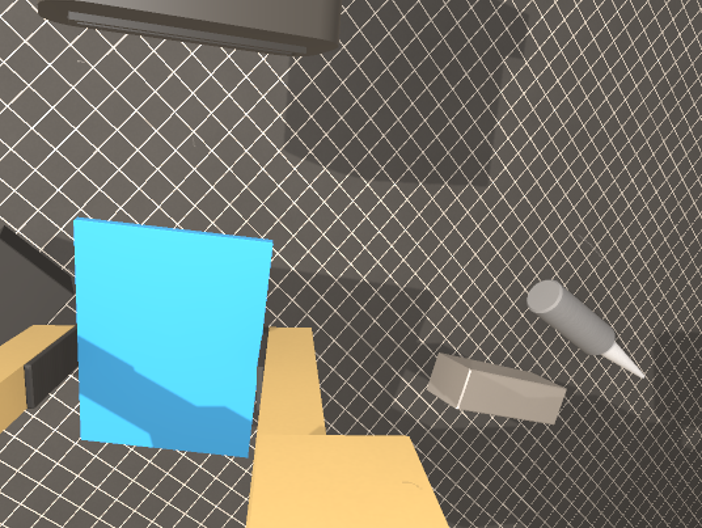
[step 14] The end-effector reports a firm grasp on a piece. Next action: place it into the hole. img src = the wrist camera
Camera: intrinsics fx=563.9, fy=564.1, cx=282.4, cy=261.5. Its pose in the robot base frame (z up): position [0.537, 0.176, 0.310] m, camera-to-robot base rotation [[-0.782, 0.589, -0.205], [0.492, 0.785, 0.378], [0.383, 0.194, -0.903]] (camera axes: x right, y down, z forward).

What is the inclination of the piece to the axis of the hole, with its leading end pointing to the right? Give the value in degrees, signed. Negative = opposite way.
0.8

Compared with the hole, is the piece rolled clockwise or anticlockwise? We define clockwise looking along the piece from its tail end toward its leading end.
Anticlockwise

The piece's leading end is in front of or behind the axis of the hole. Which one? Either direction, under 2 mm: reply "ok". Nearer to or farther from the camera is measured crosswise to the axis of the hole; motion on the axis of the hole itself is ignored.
Behind

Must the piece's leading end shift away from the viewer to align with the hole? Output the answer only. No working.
No

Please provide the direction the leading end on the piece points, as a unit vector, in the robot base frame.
[-0.55, -0.81, 0.22]

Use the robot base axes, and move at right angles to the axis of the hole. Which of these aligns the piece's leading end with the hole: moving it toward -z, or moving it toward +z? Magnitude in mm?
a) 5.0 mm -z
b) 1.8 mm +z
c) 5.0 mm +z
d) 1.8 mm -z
c

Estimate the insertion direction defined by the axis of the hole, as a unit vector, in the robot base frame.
[-0.59, -0.81, 0.00]

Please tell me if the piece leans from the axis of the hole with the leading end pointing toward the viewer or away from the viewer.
Toward

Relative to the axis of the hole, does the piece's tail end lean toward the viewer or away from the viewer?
Away

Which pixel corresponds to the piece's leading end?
(174, 229)

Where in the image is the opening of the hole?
(193, 40)

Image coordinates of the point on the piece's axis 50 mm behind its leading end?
(167, 397)

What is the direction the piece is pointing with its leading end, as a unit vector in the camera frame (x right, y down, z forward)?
[0.12, -0.91, -0.40]

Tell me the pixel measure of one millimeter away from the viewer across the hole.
0.9

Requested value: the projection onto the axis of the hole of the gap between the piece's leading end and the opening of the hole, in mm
43.2 mm

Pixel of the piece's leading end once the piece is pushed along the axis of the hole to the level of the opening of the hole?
(180, 42)
